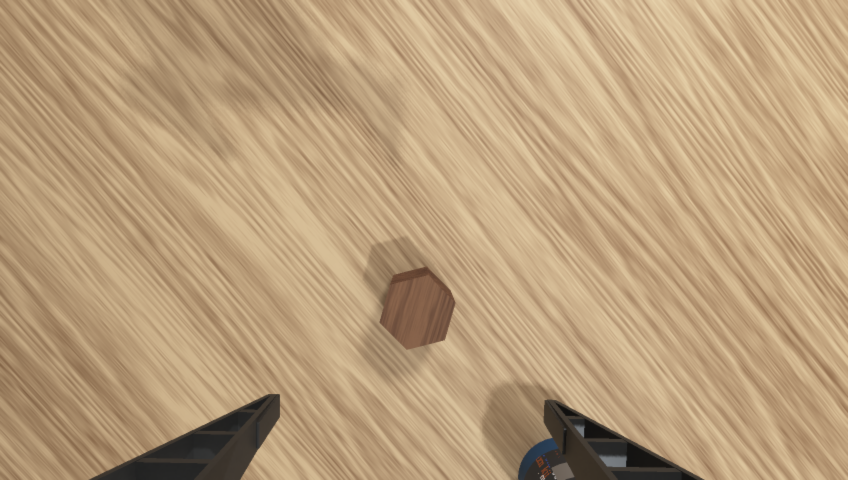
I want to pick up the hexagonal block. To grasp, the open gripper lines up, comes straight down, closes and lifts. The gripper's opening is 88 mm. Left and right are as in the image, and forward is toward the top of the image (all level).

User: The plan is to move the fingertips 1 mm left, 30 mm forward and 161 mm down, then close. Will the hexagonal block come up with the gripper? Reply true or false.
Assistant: false
